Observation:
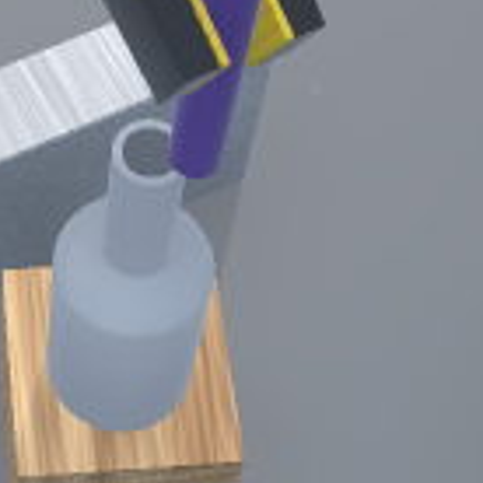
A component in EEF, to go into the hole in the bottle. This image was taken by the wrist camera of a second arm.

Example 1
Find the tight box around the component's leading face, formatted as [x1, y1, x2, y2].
[167, 130, 222, 178]
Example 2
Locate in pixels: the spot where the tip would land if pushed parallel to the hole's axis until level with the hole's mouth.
[190, 178]
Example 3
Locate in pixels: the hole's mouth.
[150, 152]
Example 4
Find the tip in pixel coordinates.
[194, 154]
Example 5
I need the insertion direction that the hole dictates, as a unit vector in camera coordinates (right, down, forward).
[0.00, 0.57, 0.82]
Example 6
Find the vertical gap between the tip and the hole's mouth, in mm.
7 mm
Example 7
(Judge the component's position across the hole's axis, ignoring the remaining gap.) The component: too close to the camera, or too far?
Too close
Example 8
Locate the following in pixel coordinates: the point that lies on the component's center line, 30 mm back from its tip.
[218, 42]
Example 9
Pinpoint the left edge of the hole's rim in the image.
[122, 147]
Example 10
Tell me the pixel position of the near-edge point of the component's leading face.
[191, 178]
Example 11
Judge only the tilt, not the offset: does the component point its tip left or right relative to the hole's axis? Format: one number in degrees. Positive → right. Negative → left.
-1
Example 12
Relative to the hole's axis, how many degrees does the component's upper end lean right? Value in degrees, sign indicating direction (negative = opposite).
+1
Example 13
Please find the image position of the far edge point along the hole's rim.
[154, 127]
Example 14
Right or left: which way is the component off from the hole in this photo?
It's off to the right.
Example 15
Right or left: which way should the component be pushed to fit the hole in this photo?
It should be pushed to the left.
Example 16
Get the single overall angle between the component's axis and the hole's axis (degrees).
1 degree
